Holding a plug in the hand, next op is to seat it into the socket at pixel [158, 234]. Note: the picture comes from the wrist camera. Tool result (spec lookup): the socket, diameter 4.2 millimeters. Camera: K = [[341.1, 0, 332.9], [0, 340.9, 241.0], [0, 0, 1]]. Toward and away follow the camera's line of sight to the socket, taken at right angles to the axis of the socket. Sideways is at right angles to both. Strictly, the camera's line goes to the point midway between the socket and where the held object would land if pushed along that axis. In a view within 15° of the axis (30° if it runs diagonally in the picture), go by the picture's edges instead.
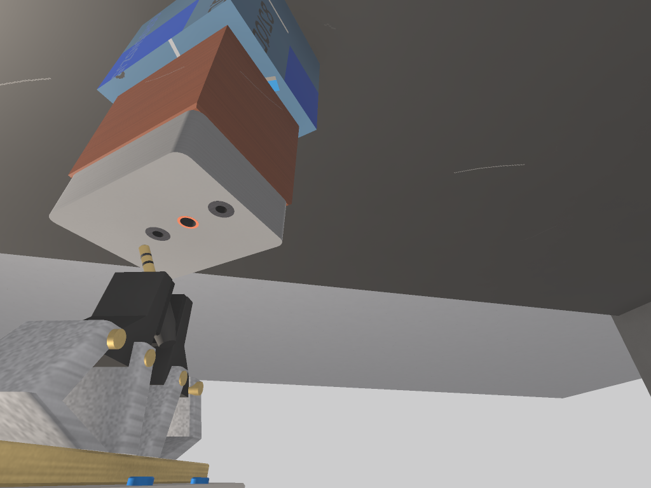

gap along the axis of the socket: 12 mm
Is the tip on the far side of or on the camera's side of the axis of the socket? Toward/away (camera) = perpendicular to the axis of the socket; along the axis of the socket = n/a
camera's side
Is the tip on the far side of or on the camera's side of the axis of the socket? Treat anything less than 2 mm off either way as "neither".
camera's side
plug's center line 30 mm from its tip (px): (161, 318)
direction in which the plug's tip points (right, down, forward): [-0.45, -0.76, 0.47]
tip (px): (143, 246)
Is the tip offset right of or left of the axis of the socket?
left
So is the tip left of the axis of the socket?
yes
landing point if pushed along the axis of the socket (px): (153, 220)
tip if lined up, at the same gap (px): (148, 259)
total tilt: 27 degrees
